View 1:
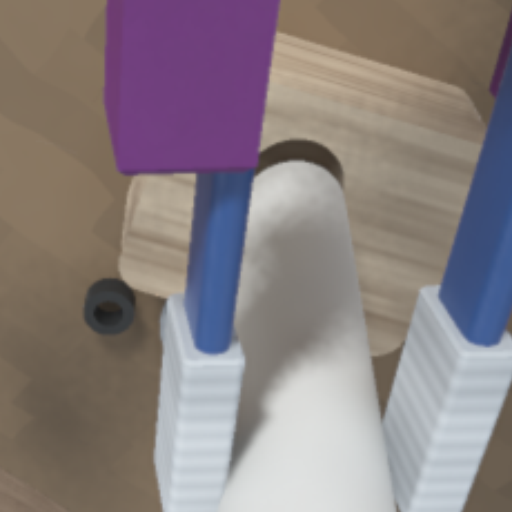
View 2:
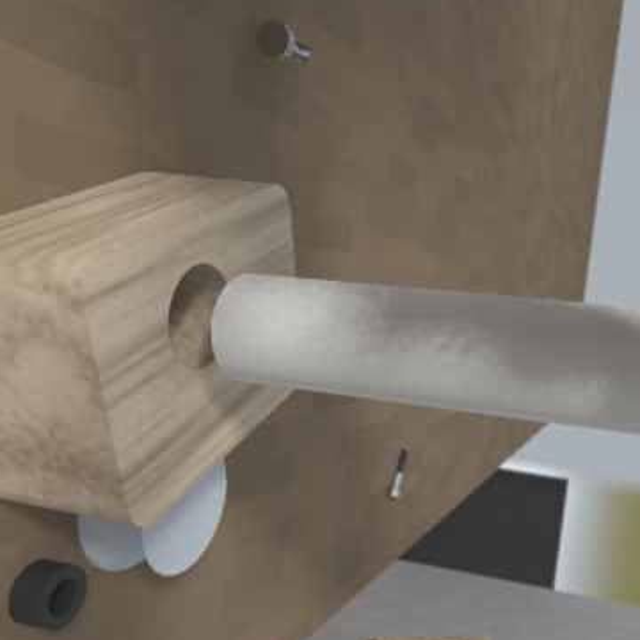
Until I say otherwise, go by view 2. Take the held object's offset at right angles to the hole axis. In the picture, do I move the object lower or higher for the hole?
Move it higher in the picture.
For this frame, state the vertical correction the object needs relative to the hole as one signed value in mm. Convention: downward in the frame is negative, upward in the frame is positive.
+1.0 mm
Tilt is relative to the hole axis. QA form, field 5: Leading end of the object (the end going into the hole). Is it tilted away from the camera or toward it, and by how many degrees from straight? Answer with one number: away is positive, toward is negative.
6°
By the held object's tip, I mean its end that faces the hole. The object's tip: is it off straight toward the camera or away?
Away, by 6°.
